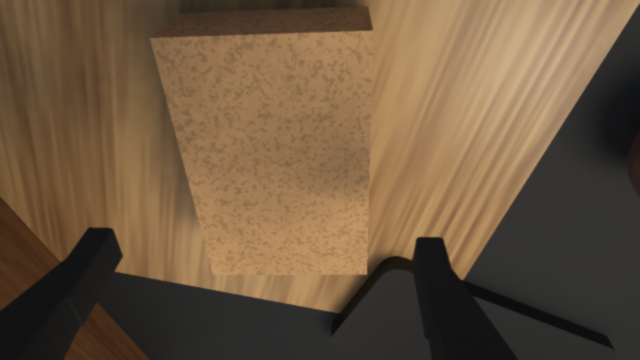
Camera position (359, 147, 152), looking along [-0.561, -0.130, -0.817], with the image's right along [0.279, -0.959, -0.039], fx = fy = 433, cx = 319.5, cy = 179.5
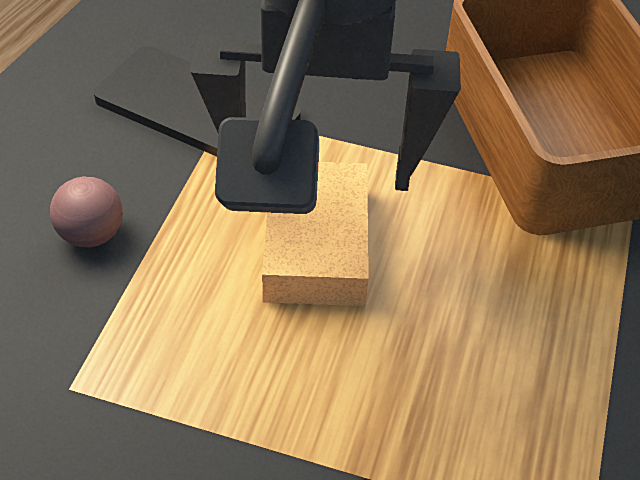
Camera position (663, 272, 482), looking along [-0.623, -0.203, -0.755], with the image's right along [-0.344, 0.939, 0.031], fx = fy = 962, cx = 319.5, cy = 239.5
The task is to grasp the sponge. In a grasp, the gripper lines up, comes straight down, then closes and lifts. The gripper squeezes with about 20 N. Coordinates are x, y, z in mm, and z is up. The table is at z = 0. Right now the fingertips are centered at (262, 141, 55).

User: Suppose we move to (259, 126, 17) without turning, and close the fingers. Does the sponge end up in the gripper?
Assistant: Yes
